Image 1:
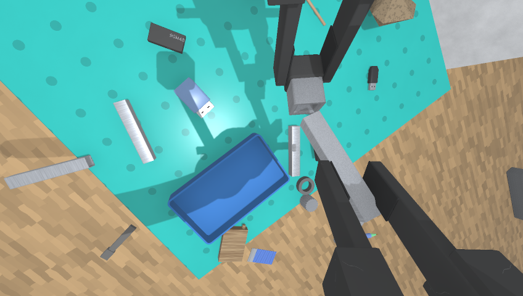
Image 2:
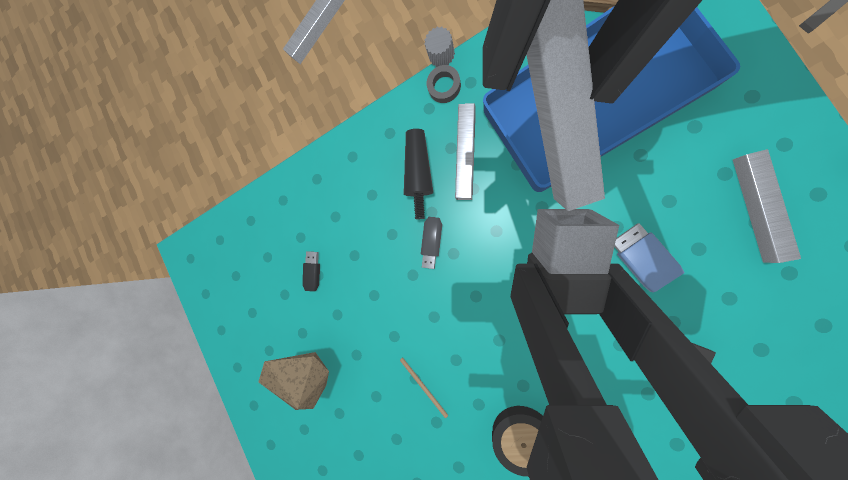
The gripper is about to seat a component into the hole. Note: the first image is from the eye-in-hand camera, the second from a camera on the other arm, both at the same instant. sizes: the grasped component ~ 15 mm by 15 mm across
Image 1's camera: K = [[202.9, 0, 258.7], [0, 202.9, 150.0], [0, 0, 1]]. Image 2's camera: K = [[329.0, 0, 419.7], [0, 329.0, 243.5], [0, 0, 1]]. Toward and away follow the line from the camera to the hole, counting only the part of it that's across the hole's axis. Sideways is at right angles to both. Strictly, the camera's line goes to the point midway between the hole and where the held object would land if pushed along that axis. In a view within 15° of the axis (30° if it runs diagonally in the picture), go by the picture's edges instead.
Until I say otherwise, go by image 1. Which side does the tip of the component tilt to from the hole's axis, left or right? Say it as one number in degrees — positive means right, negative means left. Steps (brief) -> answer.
Tip at [309, 118]
50 mm back along its center line: [342, 173]
If it were straight, that would be at [317, 180]
The difference has a component of 25.9 px right
At about 1.39 px/mm, that's 25.9 / 1.39 = 18.6 mm
Its back end leans asin(18.6 / 50) = 22° that way, so its tip points left
Answer: -22
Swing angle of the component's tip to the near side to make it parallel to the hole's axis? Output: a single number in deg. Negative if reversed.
+1
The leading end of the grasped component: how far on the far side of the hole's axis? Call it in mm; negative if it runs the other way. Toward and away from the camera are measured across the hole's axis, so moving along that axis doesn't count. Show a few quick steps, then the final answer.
Image 1: tip at [309, 118], hole at [306, 109]
Image 2: tip at [578, 198], hole at [575, 216]
Let g be the gap along the axis, d the offset away from image 1's camera, and s the offset to the right in image 1
s ≈ 1.4 mm
In image 1 it looks 7.7 mm out along the axis: 0.94 g + 0.33 d = 7.7
In image 2 it looks -0.3 mm across the axis (right is positive): -0.69 d - 0.73 s = -0.3
Solving: g = 8.6 mm, d = -1.0 mm
Answer: -1.0
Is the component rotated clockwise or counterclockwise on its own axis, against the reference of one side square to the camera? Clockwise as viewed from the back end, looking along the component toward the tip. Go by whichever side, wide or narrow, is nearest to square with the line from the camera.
clockwise
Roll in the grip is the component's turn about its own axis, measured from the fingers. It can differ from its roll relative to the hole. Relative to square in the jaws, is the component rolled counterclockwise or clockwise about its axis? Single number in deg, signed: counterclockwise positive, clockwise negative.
+2
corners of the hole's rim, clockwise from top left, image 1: [298, 106], [319, 104], [313, 111], [294, 113]
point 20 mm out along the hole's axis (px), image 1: [309, 132]
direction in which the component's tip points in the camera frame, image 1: [-0.44, -0.86, 0.26]
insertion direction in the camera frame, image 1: [-0.09, -0.98, 0.16]
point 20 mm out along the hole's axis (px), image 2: [583, 169]
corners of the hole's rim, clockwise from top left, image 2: [549, 211], [585, 211], [604, 222], [564, 222]
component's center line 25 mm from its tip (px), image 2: [569, 140]
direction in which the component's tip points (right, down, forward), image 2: [0.35, 0.82, 0.46]
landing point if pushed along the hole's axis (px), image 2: [574, 217]
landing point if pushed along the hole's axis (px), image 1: [308, 108]
